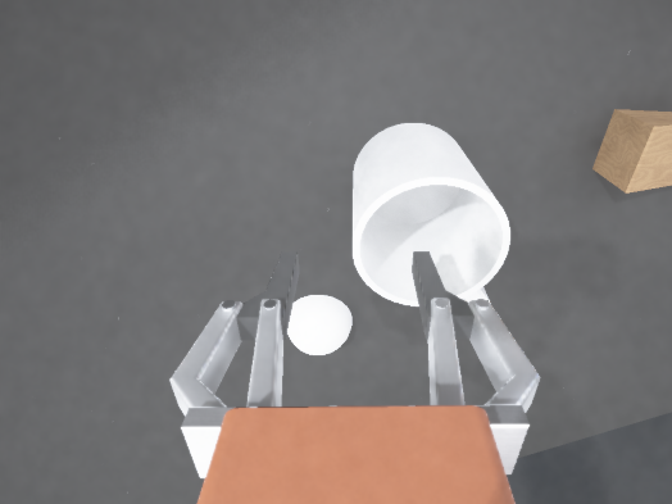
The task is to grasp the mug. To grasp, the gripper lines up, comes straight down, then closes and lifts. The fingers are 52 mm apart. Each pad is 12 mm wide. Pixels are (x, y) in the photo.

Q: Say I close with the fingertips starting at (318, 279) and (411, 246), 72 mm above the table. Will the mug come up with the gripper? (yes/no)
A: yes
